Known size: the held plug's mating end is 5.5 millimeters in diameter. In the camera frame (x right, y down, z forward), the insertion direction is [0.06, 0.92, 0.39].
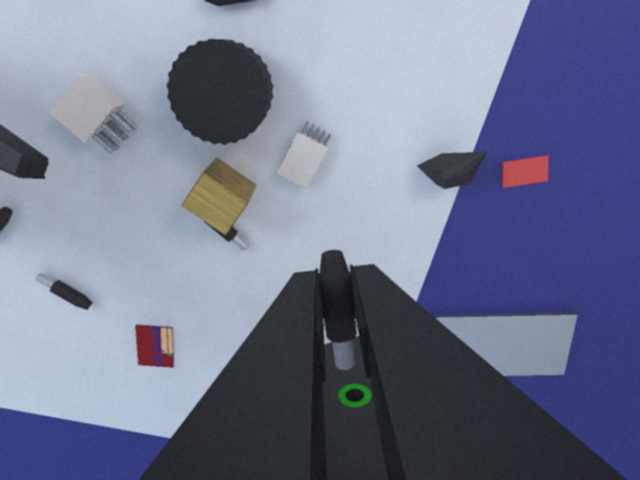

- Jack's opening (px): [354, 395]
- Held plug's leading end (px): [345, 366]
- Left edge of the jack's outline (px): [345, 395]
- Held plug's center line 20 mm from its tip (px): [338, 306]
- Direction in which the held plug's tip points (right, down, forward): [0.12, 0.93, 0.36]
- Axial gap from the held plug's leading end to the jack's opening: 9.4 mm
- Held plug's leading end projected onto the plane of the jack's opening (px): [346, 391]
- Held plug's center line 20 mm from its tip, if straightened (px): [342, 306]

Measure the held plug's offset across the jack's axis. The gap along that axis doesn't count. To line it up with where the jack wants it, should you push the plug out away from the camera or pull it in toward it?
Pull in

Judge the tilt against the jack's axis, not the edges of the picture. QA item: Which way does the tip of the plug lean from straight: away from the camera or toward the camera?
The tip leans 1.6° toward the camera.

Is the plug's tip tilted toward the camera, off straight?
Yes.

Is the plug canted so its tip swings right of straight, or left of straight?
Right
